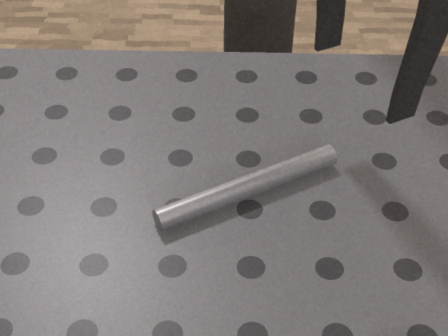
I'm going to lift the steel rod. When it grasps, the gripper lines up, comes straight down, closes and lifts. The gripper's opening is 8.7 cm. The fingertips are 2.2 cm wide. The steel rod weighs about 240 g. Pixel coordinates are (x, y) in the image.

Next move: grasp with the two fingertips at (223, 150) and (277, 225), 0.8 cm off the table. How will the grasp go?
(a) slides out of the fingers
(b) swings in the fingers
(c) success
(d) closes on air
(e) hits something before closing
c
